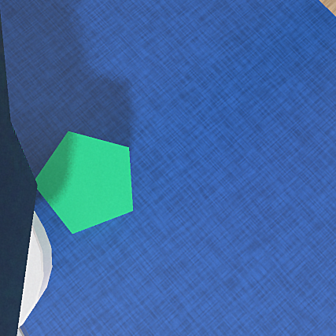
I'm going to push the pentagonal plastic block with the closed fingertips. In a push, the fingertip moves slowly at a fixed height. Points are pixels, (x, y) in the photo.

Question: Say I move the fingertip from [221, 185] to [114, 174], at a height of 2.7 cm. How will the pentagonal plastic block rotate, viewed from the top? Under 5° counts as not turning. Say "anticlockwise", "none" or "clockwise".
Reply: anticlockwise
